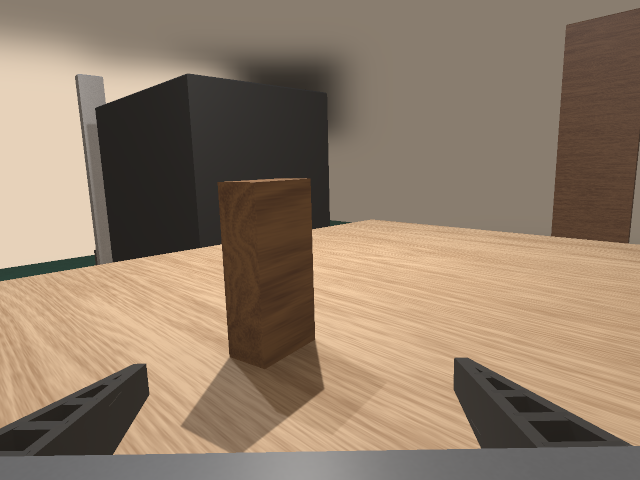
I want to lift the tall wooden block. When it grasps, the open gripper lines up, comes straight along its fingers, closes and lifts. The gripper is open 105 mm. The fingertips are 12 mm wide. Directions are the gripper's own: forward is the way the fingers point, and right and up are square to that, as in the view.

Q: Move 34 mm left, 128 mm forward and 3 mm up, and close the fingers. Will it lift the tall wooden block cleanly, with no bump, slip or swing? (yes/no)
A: no

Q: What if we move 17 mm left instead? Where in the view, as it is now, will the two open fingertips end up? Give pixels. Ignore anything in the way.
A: (97, 380) and (402, 374)

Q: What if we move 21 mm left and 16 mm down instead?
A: (93, 421) and (392, 416)

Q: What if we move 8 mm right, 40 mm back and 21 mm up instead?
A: (105, 381) and (542, 372)

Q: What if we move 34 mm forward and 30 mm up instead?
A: (173, 270) and (429, 264)
